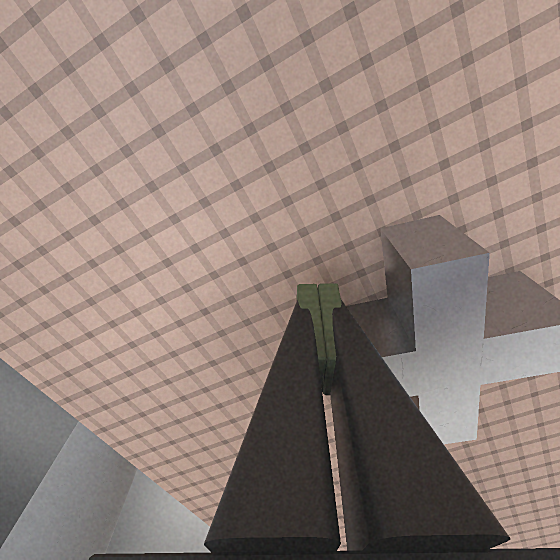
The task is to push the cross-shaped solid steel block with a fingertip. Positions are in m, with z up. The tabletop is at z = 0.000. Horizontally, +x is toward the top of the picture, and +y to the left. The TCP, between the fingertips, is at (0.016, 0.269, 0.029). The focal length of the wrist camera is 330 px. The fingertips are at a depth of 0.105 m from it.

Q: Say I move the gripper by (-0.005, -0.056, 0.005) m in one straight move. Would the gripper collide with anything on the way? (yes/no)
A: yes

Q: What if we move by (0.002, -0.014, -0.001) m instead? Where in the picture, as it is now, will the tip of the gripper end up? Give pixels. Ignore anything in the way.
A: (360, 296)

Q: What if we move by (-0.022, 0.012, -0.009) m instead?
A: (279, 339)

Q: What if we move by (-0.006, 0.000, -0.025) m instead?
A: (309, 282)

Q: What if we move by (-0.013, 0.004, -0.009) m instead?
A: (301, 321)

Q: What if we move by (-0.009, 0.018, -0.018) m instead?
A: (262, 296)
